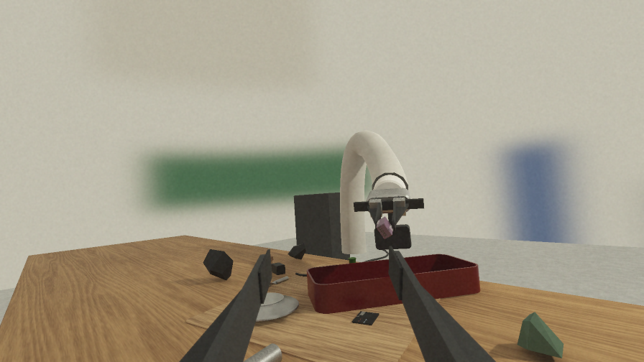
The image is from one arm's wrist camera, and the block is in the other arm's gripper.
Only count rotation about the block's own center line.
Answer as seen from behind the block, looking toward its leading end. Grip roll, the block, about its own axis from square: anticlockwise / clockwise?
Clockwise
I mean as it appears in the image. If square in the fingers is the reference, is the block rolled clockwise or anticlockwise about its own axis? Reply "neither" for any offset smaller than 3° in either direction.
Anticlockwise
